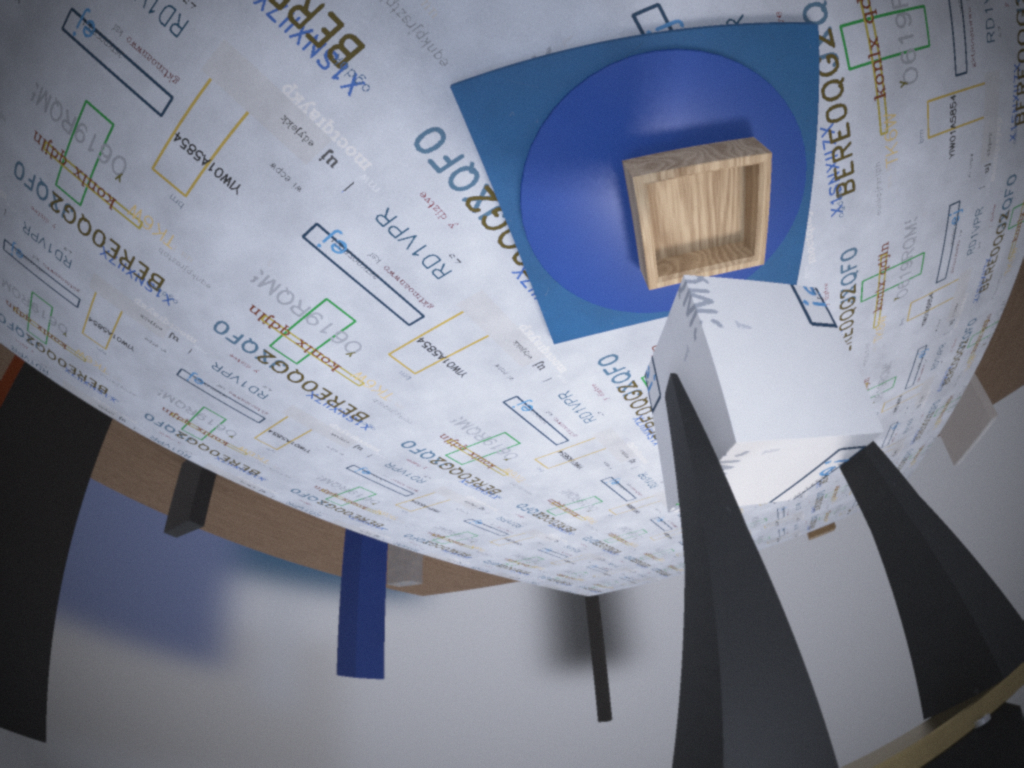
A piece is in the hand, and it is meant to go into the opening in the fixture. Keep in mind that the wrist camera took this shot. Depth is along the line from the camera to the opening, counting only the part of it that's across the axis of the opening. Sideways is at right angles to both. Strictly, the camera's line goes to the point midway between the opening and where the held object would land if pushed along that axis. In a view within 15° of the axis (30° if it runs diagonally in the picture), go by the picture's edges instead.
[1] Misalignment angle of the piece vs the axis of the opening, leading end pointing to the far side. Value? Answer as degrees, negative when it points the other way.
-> 0
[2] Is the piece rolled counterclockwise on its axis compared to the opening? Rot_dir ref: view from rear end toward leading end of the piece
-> no
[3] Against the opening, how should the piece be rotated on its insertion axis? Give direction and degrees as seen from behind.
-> Anticlockwise 18°
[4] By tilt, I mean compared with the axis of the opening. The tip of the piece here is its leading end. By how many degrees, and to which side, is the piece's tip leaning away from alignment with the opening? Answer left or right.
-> 5 degrees, right
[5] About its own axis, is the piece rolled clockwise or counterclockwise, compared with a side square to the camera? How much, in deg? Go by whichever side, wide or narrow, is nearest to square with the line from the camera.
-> clockwise, 35°
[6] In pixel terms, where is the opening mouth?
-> (708, 225)
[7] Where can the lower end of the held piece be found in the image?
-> (728, 332)
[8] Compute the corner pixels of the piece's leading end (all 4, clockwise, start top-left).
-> (683, 274), (816, 287), (757, 374), (644, 374)
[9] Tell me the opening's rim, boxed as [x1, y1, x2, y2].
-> [647, 165, 761, 279]
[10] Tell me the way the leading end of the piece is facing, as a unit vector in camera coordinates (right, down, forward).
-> [0.00, -0.83, 0.56]
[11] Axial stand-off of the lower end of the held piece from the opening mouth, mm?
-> 68.5 mm
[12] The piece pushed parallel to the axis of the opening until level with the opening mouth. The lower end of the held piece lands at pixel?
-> (672, 228)
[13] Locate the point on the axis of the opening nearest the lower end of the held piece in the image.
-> (771, 326)
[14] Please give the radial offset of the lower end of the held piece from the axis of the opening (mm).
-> 19.1 mm
